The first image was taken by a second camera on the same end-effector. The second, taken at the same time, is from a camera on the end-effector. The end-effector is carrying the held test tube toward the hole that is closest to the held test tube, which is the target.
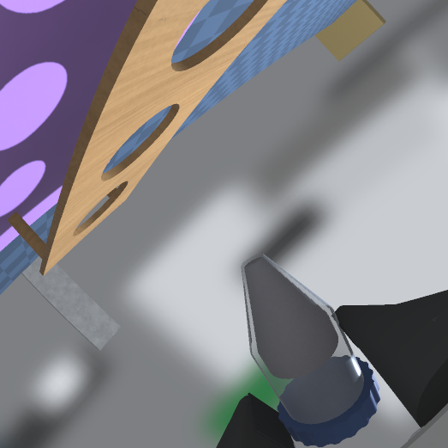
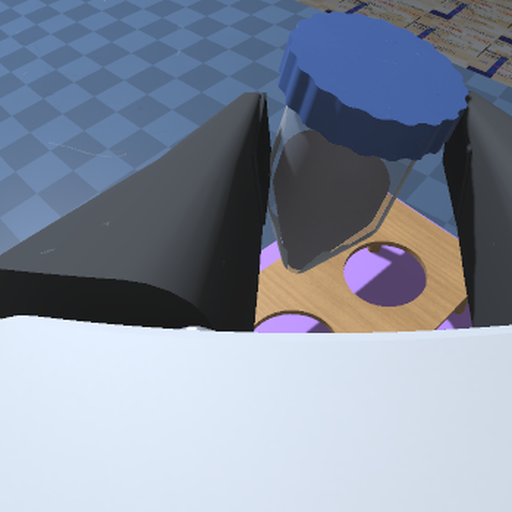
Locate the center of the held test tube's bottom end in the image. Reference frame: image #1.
(252, 260)
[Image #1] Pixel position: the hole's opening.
(140, 142)
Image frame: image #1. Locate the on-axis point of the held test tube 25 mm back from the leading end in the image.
(294, 336)
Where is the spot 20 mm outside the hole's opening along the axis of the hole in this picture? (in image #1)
(198, 201)
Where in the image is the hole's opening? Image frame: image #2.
(292, 348)
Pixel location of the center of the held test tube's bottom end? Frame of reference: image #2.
(295, 262)
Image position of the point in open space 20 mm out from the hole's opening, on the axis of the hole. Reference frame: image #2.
(293, 308)
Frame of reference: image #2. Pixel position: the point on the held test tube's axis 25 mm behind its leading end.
(328, 186)
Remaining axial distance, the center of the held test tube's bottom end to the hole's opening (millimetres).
40 mm
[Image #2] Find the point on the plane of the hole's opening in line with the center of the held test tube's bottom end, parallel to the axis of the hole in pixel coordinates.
(293, 350)
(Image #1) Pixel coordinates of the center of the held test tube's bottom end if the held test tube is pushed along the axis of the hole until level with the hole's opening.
(139, 143)
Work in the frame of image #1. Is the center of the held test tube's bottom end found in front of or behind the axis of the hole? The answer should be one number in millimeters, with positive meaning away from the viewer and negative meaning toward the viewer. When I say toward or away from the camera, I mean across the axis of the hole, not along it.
-1
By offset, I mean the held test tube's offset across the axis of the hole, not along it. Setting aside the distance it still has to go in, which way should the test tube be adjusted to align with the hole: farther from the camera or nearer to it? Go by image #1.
Farther
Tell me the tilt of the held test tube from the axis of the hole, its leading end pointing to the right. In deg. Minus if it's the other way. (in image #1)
13.7
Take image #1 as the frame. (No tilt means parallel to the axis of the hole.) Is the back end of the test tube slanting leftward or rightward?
It slants leftward.
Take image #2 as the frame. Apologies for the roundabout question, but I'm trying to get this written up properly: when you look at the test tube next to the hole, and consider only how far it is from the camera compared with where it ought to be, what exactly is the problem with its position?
It's too close to the camera
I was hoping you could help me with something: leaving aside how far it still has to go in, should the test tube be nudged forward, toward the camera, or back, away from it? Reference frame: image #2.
back
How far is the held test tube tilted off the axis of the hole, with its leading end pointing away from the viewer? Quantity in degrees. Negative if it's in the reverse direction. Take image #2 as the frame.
1.3
